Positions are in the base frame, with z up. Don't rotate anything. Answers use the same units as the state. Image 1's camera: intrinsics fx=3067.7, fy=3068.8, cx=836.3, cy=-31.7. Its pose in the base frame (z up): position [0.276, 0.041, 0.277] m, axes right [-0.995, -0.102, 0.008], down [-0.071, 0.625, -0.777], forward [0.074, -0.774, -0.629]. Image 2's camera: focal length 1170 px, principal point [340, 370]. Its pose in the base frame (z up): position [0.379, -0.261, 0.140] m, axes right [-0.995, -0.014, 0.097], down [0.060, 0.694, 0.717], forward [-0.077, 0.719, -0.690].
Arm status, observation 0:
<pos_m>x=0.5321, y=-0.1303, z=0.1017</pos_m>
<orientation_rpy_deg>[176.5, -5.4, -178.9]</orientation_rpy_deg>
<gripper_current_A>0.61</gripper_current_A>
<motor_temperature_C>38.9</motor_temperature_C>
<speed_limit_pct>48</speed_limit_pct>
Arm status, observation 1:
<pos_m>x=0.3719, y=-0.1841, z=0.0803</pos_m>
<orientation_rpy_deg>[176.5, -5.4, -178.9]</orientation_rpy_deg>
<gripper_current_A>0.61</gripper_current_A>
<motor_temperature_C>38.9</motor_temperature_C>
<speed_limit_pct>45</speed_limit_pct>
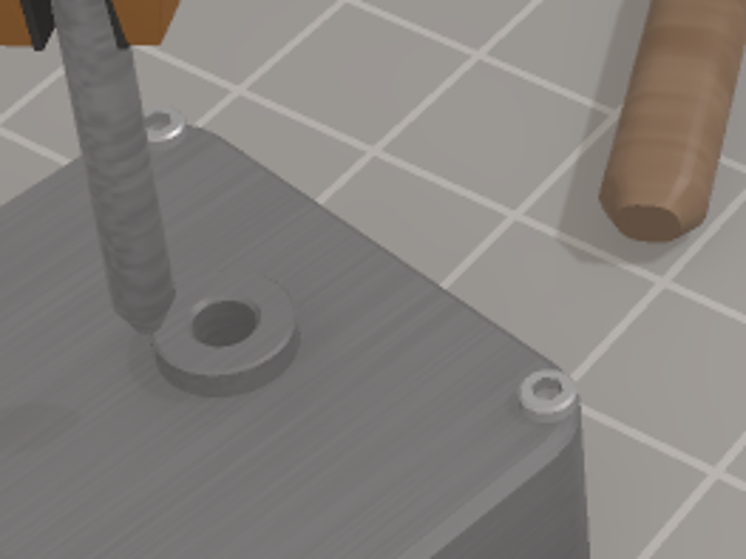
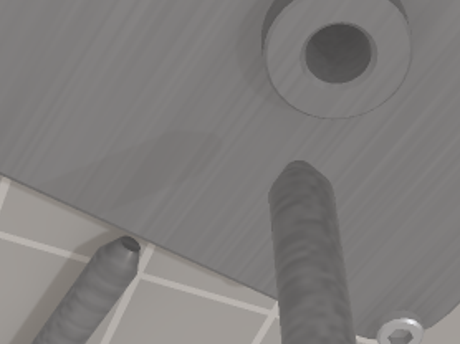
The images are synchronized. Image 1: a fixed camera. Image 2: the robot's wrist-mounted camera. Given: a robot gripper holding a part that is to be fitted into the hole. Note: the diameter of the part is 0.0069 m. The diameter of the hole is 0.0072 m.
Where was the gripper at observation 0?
x=0.5321, y=-0.1303, z=0.1017
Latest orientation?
[176.5, -5.4, -178.9]
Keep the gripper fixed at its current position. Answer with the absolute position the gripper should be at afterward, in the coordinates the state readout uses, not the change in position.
x=0.3719, y=-0.1841, z=0.0803
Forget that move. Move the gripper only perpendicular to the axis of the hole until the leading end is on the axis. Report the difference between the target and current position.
x=-0.0050, y=-0.0090, z=0.0000
